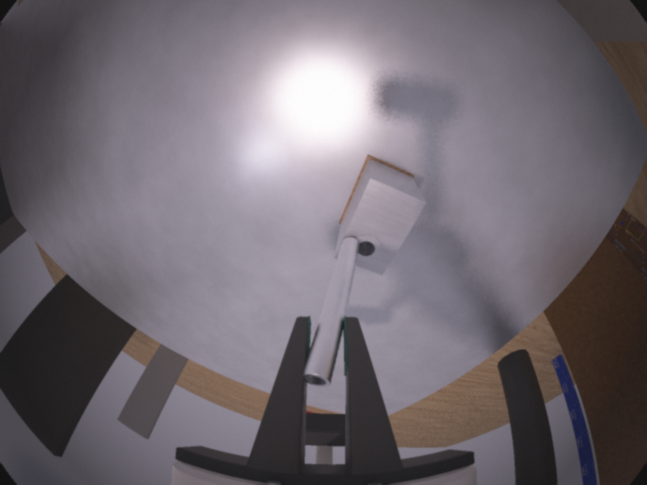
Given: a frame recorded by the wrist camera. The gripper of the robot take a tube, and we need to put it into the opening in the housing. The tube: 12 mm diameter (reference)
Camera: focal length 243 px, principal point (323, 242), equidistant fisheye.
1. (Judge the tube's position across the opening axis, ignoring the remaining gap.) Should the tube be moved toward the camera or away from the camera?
away from the camera
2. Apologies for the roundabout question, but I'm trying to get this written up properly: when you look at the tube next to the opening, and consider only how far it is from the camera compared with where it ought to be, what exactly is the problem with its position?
It's too close to the camera
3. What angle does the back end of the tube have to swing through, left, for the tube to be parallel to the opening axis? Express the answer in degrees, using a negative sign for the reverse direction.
-3.8
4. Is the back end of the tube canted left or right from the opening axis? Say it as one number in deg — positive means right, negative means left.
-3.8
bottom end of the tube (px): (350, 244)
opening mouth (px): (366, 248)
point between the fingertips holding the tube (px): (327, 319)
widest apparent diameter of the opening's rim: 18 px
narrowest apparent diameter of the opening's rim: 15 px
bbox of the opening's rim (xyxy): [357, 241, 375, 256]
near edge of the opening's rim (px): (366, 241)
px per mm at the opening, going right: 1.5
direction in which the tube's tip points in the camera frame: [0.22, -0.54, 0.81]
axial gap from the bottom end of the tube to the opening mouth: 1 mm
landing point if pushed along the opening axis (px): (350, 244)
